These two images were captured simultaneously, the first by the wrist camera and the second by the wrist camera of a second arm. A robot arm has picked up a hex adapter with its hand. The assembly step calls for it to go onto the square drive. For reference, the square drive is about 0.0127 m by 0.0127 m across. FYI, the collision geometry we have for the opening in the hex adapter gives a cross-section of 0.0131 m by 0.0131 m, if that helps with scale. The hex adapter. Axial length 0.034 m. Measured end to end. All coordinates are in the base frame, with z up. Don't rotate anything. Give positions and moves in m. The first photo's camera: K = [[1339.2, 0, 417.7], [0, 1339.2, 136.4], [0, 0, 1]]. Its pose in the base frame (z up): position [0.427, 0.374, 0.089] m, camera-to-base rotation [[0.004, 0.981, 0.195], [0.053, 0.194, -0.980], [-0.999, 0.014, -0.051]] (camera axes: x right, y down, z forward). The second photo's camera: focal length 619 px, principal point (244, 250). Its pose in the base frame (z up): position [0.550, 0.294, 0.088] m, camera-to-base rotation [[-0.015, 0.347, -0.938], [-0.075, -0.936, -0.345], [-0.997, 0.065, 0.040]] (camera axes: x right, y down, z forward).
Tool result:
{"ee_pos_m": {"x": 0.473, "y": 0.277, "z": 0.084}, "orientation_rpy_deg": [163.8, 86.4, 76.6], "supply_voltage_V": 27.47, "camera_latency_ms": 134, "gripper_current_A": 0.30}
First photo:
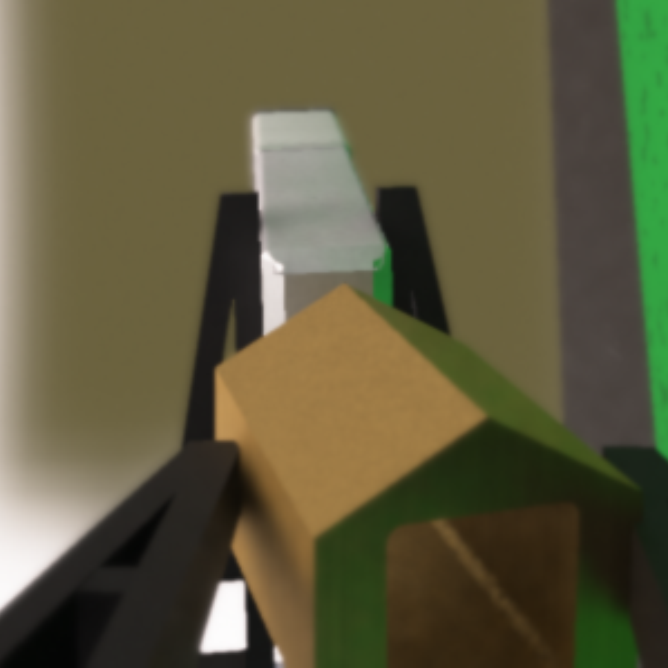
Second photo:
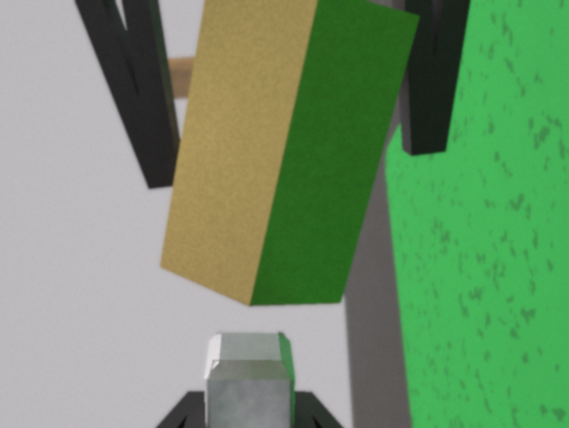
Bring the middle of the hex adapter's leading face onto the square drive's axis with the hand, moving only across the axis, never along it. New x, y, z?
{"x": 0.467, "y": 0.277, "z": 0.084}

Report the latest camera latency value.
134 ms
